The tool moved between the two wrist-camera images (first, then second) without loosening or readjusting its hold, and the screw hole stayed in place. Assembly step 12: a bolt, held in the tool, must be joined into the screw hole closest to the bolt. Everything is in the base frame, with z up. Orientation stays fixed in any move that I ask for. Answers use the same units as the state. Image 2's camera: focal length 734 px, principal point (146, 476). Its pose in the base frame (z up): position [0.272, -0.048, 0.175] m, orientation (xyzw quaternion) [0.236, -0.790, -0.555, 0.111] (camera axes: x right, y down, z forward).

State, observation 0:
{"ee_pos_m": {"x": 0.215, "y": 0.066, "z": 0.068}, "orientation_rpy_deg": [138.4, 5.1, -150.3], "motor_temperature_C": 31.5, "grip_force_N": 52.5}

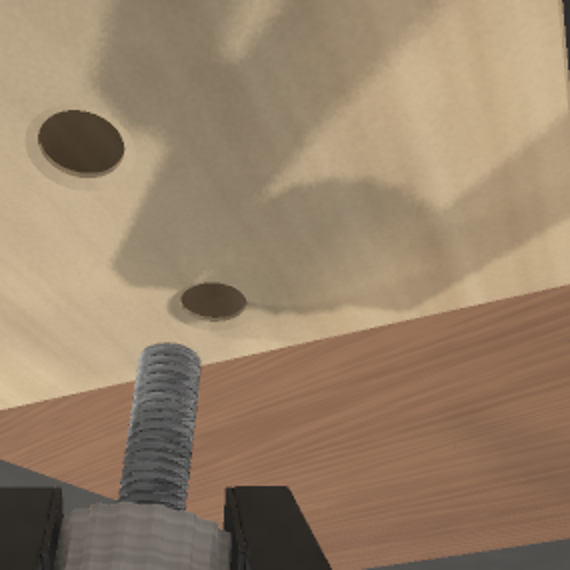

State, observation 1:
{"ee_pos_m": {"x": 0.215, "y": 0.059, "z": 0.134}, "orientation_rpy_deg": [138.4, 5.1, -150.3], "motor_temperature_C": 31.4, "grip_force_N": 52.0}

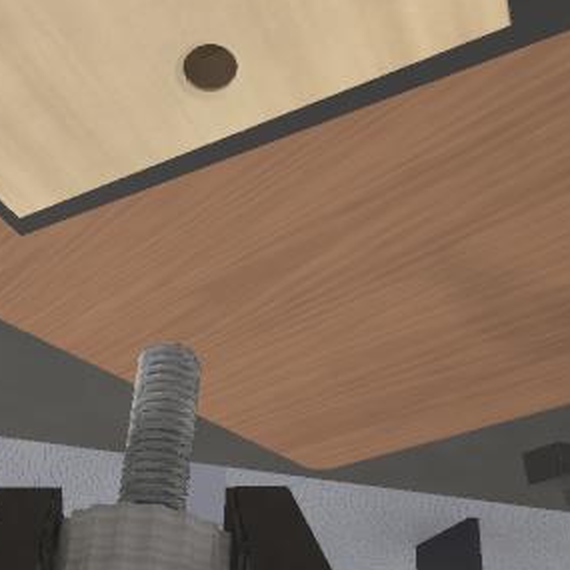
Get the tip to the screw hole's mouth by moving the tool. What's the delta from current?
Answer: {"x": -0.004, "y": 0.000, "z": -0.075}
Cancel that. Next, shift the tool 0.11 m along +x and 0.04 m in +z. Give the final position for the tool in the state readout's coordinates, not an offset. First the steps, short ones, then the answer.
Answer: Now at {"x": 0.215, "y": 0.059, "z": 0.134}
Move by {"x": 0.110, "y": 0.000, "z": 0.040}
x: 0.215 + 0.110 = 0.325
y: 0.059 + 0.000 = 0.059
z: 0.134 + 0.040 = 0.174
Answer: {"x": 0.325, "y": 0.059, "z": 0.174}
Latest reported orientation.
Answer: [138.4, 5.1, -150.3]
